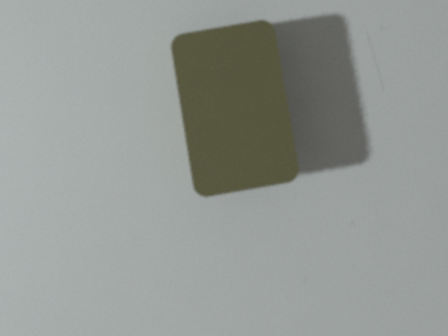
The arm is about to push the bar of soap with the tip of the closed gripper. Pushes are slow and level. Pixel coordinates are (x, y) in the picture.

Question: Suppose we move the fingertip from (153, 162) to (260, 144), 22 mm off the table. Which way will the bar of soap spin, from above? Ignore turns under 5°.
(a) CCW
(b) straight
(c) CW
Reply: a
